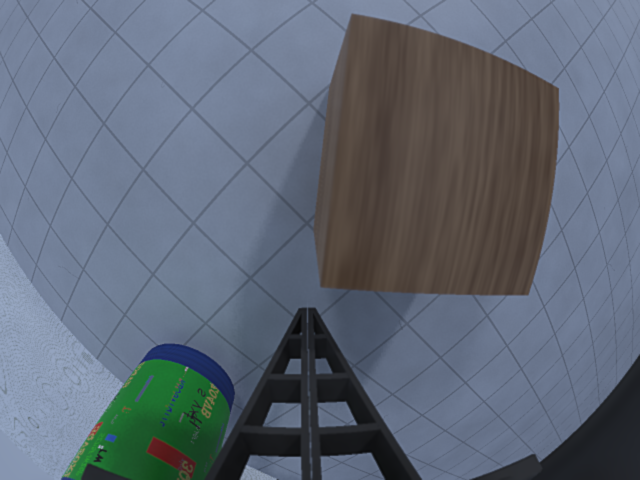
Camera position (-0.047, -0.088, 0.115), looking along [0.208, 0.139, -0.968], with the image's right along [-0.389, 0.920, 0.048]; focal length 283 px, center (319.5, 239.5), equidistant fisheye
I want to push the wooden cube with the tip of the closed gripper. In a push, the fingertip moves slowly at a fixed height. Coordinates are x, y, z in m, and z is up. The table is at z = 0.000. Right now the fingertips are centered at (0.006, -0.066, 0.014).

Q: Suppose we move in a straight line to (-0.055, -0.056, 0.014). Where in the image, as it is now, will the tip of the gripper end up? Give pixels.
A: (394, 185)

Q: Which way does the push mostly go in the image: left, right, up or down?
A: up

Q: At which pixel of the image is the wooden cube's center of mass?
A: (419, 167)

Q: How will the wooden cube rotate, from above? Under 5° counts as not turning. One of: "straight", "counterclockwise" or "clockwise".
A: straight
